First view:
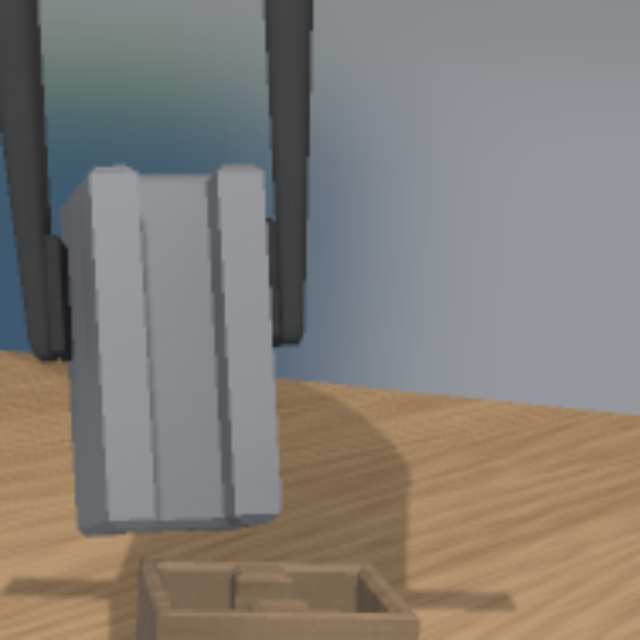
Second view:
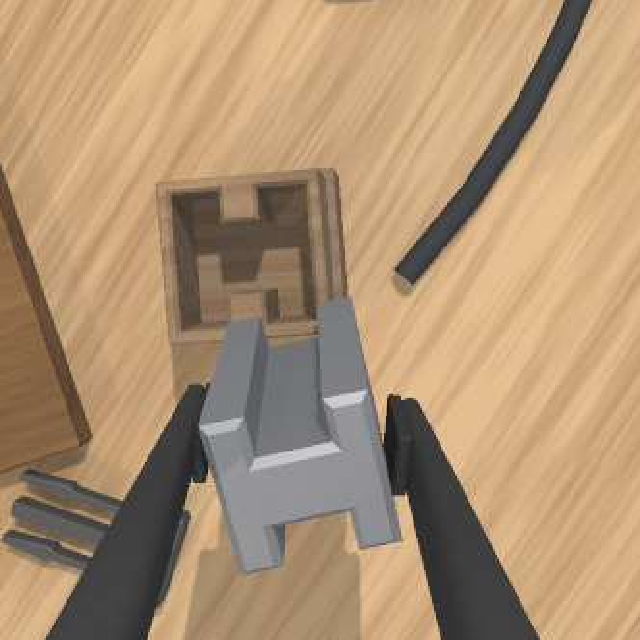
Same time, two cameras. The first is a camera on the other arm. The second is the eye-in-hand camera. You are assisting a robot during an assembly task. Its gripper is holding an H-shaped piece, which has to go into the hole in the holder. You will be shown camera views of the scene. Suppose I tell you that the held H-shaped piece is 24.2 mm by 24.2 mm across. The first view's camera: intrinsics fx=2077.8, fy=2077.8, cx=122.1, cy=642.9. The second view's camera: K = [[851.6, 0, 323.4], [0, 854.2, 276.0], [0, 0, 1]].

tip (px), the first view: (176, 530)
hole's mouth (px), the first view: (272, 586)
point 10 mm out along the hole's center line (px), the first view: (276, 511)
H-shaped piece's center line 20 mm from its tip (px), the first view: (168, 389)
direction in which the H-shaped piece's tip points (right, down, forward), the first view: [0.05, 1.00, 0.02]
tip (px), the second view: (303, 365)
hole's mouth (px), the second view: (242, 257)
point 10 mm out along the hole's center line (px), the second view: (233, 258)
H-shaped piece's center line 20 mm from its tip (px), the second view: (303, 406)
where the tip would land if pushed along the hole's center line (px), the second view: (304, 363)
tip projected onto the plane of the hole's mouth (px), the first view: (175, 551)

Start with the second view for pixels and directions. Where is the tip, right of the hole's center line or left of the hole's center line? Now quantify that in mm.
13 mm right

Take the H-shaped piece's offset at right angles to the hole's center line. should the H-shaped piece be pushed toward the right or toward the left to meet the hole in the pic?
toward the left

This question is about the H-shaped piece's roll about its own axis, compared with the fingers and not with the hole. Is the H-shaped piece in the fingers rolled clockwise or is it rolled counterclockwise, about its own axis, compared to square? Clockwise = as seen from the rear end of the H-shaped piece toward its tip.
counterclockwise

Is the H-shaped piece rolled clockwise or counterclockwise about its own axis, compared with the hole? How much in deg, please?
8° counterclockwise

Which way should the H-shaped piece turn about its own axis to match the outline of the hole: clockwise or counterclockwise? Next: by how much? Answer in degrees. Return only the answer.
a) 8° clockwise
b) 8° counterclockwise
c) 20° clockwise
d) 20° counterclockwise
a

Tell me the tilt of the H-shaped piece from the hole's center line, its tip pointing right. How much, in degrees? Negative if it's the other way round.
-5

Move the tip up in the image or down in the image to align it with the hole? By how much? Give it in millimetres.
21 mm up

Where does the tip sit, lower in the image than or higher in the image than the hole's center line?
lower

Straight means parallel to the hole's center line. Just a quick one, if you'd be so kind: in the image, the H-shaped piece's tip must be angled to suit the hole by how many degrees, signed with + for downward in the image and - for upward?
+13°

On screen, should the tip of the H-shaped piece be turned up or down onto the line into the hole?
down

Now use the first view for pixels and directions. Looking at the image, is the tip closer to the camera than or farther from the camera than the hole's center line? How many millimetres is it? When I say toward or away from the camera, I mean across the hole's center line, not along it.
21 mm farther

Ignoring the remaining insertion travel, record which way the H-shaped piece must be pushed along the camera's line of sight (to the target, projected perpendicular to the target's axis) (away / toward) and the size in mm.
Toward, 21 mm
